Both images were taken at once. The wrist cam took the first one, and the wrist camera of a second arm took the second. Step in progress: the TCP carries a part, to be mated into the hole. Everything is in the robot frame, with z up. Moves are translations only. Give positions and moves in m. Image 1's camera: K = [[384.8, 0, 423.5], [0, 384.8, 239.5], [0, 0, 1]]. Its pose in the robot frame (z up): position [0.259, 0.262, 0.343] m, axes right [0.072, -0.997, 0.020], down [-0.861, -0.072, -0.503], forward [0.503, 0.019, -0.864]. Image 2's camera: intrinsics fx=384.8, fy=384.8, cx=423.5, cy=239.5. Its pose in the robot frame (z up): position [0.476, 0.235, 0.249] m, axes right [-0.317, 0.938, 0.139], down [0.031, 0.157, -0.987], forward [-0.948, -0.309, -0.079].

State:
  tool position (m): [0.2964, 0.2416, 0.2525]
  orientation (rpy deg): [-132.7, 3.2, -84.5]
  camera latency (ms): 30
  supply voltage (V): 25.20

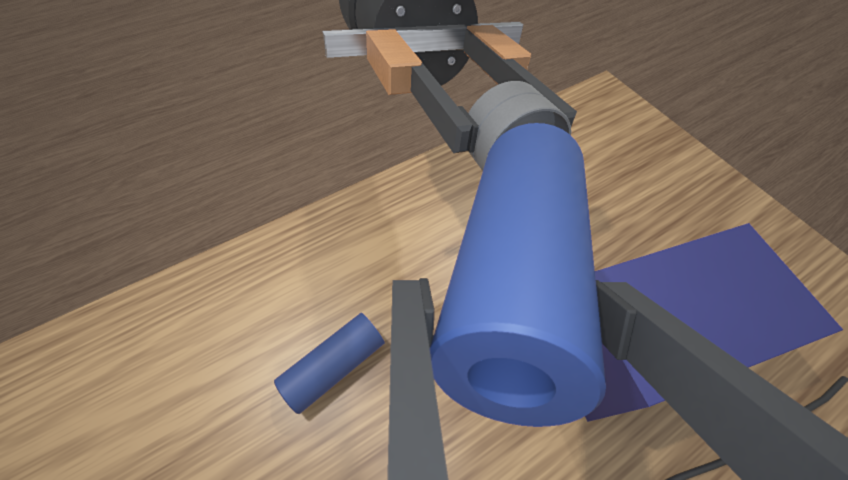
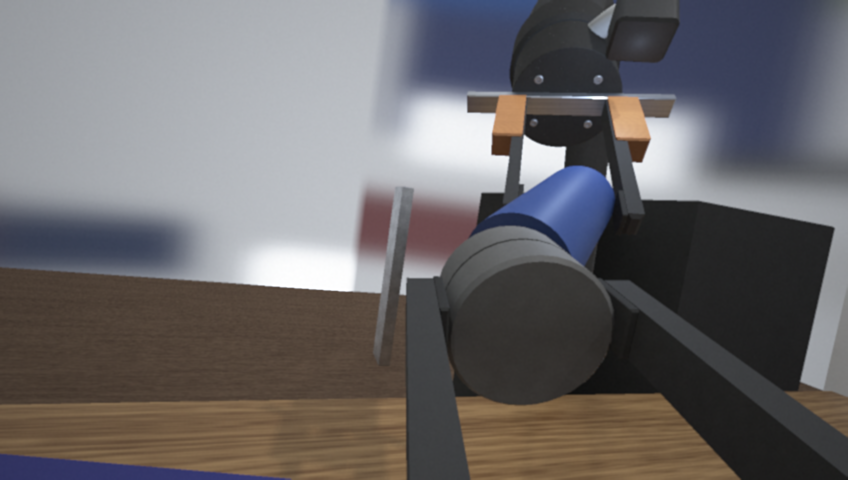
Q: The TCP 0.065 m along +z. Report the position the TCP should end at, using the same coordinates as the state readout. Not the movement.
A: [0.2964, 0.2416, 0.3175]
